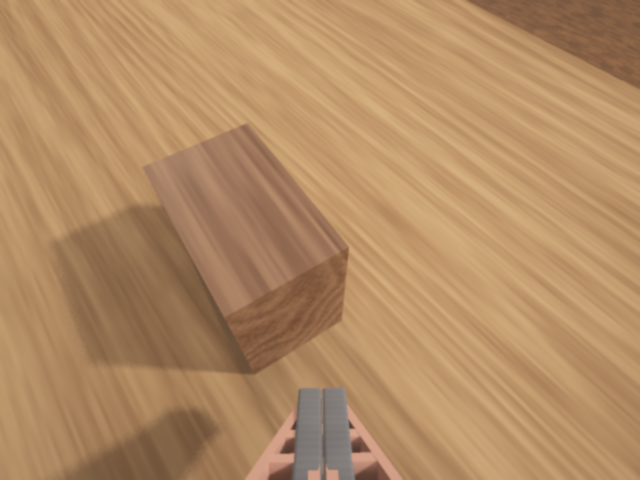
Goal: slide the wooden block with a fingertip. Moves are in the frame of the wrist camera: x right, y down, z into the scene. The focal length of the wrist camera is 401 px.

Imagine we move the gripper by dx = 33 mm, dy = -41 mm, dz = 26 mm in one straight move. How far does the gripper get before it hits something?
All the way

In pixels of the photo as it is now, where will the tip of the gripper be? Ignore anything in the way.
(407, 269)

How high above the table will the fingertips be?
48 mm

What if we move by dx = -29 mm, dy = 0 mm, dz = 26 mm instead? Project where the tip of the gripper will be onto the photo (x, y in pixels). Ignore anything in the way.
(246, 375)

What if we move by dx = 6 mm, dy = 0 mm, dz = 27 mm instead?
(337, 375)

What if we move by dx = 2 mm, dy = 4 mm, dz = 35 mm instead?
(326, 378)

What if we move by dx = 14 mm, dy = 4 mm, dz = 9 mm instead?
(361, 403)

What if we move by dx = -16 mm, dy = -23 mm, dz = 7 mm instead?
(273, 327)

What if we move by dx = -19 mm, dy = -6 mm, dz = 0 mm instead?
(262, 385)

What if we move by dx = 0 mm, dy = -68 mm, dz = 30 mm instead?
(321, 197)
